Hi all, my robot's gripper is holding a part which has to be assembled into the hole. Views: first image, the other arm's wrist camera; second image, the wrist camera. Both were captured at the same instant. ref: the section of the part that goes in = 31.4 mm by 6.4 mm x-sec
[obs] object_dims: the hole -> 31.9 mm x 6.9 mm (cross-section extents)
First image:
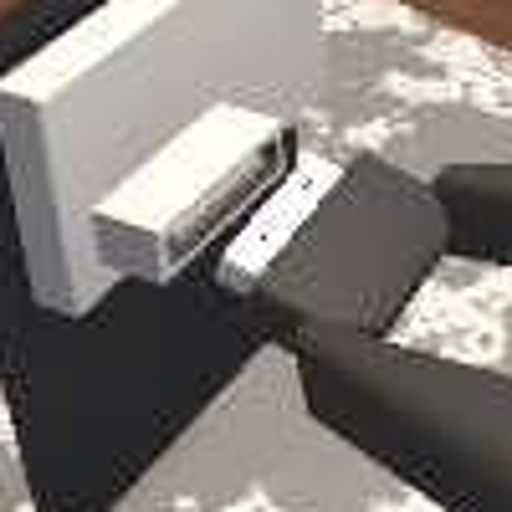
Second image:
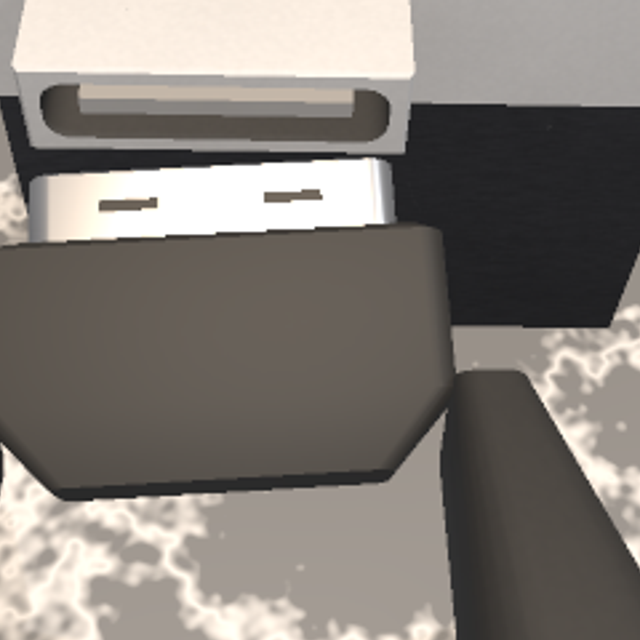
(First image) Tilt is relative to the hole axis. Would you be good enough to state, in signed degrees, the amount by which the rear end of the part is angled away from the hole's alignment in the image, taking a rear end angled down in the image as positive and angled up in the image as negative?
+11°

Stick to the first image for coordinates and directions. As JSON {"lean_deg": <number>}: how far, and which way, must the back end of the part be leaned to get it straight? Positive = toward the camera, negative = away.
{"lean_deg": 16}
